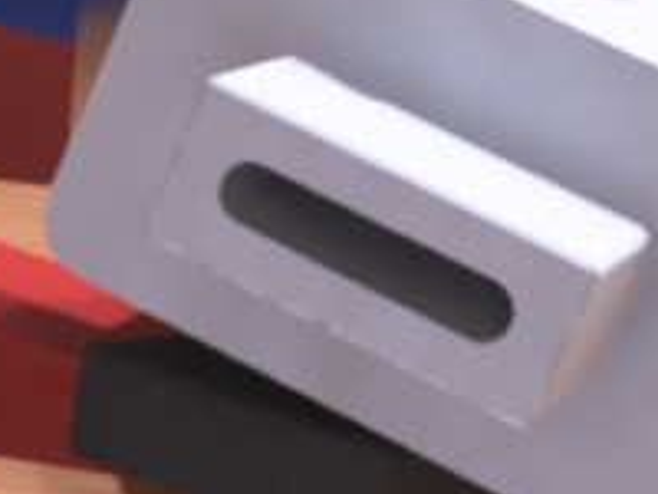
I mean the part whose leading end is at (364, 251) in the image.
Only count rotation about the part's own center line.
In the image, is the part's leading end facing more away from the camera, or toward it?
Toward
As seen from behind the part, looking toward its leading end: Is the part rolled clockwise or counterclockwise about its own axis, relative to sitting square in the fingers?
Counterclockwise
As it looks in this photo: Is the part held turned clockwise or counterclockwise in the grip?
Clockwise
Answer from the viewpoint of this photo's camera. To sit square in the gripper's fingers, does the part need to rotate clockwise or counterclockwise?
Counterclockwise
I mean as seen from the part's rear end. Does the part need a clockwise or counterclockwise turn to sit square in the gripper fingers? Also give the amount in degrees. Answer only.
15° clockwise
